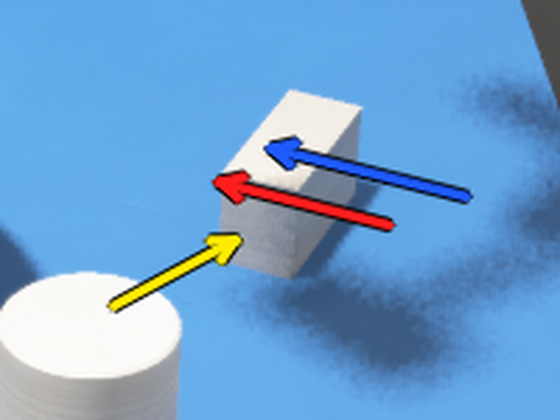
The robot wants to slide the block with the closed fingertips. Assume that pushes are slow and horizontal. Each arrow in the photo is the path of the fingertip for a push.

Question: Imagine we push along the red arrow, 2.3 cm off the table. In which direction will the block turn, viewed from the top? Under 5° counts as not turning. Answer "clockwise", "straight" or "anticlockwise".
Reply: clockwise
